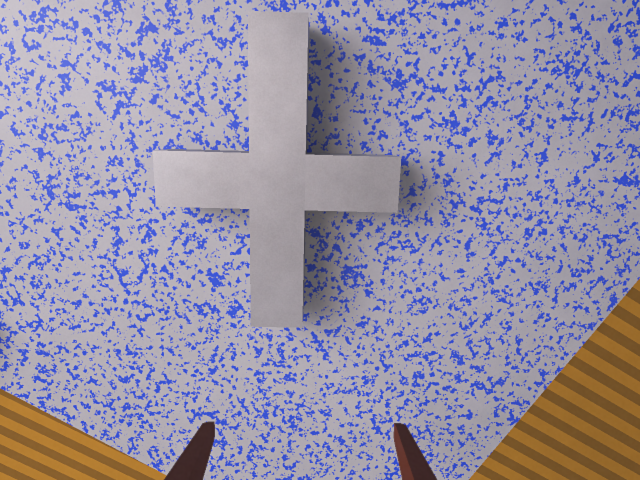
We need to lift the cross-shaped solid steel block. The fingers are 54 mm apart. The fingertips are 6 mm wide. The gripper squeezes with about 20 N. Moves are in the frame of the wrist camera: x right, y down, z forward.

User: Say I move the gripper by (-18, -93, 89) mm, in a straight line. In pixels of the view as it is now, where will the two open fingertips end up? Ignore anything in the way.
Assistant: (222, 168) and (329, 170)

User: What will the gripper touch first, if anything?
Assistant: Nothing
